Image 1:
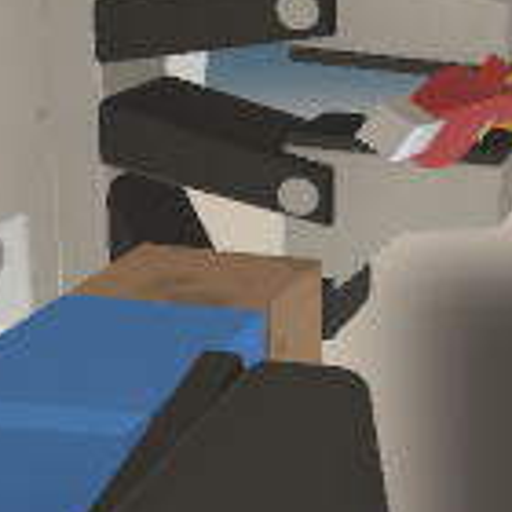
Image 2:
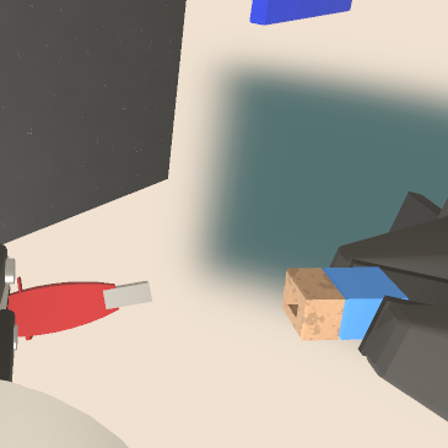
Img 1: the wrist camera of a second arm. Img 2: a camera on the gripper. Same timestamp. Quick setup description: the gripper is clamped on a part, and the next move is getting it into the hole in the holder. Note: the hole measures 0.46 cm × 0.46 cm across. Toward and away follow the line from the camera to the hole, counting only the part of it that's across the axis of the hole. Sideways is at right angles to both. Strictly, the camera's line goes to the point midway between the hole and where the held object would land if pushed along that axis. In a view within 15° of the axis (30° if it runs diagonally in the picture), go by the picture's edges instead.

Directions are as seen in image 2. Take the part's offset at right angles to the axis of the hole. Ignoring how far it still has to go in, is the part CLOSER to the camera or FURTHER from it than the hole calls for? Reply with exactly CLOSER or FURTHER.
CLOSER
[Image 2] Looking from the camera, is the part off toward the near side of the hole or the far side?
Near side
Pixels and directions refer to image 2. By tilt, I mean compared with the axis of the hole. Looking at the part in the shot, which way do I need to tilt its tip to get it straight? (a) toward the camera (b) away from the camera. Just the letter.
b
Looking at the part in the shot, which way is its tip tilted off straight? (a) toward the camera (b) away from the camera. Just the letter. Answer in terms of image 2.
a
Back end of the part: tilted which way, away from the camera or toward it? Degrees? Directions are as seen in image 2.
Away from the camera, 6°
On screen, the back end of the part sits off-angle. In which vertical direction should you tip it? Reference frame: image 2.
Up
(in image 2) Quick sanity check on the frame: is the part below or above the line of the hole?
Above
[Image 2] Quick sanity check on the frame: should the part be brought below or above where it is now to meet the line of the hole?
Below
